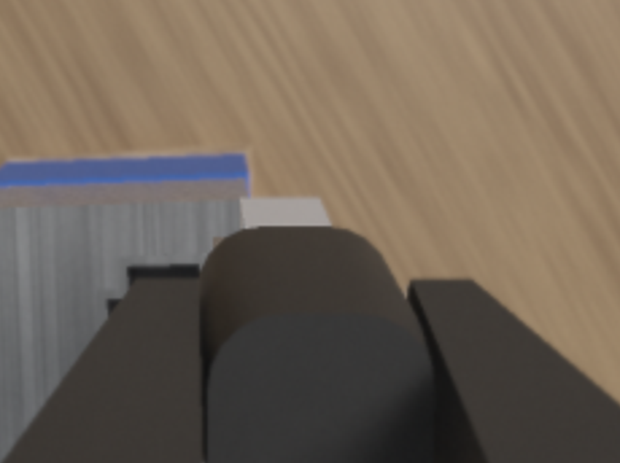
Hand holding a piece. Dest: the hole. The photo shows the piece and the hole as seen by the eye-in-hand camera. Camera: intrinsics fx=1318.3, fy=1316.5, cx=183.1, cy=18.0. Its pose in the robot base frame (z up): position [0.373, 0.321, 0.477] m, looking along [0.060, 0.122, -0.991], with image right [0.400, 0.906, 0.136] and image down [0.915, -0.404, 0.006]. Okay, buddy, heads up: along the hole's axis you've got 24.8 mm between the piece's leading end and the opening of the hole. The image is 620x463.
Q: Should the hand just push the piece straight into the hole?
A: Not yet. Swing the piece's rear end 5° toward the top of the picture, pivoting on its leading end. Turn it 2° anticlockwise, as seen from its rear end. Shift the piece 10.4 mm to the left and 11.1 mm toward the bottom of the picture. Then slide it straight in.

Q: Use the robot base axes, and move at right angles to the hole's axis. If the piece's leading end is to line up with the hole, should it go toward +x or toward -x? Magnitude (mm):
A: +x, 6.0 mm

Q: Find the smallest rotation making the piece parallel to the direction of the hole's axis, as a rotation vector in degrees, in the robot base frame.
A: [-1, -5, -1]

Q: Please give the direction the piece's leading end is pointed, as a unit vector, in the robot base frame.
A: [-0.02, 0.16, -0.99]
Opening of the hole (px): [165, 324]
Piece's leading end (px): [278, 266]
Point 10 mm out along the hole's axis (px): [161, 350]
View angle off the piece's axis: 16°
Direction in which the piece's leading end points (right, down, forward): [0.00, -0.09, 1.00]
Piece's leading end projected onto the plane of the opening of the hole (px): [266, 217]
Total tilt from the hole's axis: 5°
